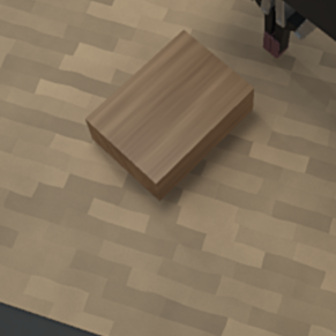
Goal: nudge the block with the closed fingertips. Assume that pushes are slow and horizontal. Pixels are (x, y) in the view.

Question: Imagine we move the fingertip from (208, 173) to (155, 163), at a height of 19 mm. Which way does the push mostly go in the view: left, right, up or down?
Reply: left

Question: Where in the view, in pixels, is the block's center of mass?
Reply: (171, 113)

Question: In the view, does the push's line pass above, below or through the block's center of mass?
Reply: Below it

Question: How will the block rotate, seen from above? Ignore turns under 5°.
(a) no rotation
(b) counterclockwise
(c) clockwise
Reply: c
